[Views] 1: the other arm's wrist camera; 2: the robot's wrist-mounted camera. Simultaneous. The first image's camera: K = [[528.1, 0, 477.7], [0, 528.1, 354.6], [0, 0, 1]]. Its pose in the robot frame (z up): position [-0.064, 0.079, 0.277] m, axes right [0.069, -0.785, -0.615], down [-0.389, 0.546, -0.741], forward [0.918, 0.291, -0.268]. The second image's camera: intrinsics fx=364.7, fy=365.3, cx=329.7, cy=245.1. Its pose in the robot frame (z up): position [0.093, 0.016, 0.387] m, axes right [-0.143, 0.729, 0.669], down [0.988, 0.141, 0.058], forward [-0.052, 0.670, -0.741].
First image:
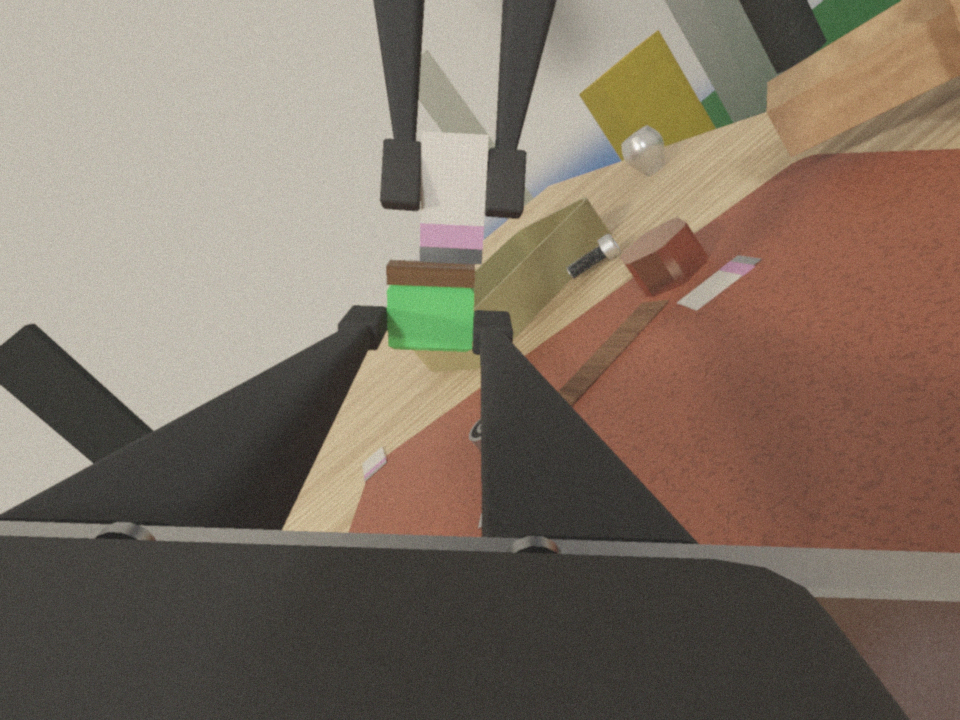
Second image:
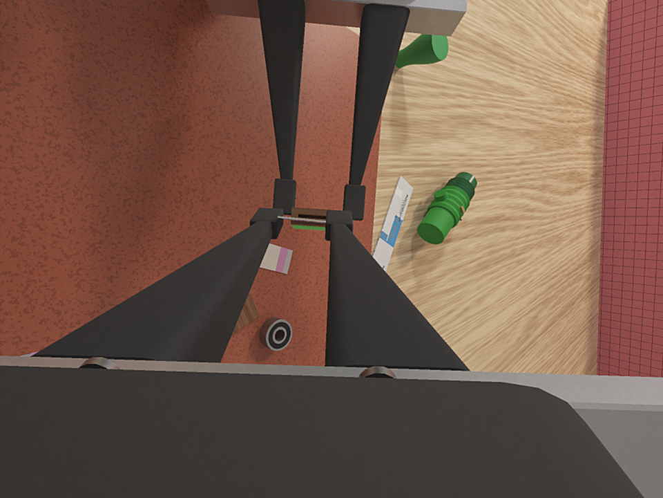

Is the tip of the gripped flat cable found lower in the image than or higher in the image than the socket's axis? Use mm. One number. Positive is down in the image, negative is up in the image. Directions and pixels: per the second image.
1

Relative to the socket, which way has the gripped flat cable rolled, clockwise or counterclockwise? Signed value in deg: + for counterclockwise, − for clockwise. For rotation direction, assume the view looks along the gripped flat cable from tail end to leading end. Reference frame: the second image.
-1.9

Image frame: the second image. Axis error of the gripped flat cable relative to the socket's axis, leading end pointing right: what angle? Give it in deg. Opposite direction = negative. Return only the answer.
0.8

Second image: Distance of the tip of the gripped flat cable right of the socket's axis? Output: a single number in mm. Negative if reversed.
-5

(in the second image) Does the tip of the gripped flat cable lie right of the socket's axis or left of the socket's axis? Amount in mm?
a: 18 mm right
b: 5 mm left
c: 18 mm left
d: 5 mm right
b

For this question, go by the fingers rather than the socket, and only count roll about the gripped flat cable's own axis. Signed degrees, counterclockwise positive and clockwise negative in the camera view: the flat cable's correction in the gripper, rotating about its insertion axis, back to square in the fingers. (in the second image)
3.8°

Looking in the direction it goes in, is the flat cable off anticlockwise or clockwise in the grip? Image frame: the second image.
clockwise

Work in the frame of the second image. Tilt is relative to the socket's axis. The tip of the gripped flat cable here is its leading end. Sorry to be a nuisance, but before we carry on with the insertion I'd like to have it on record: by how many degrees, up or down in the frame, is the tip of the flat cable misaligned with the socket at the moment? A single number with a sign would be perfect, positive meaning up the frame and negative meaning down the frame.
+5.9°

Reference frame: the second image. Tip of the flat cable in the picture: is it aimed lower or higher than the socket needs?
higher

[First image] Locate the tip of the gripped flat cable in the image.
(450, 262)

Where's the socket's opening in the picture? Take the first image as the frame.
(431, 264)

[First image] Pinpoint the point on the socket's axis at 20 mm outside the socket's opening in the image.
(432, 185)

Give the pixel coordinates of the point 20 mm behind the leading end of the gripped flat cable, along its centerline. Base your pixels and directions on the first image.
(453, 184)

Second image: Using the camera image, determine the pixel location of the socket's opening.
(317, 217)

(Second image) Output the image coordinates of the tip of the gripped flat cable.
(306, 220)

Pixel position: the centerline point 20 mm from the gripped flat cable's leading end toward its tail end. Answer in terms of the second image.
(303, 219)

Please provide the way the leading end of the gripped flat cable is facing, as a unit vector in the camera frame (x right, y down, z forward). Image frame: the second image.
[-0.02, -0.06, 1.00]

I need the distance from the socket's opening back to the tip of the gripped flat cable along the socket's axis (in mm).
0

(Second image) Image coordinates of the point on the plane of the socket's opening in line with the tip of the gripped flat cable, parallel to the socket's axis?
(306, 220)

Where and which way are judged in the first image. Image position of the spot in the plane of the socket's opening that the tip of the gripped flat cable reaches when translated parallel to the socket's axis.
(450, 263)
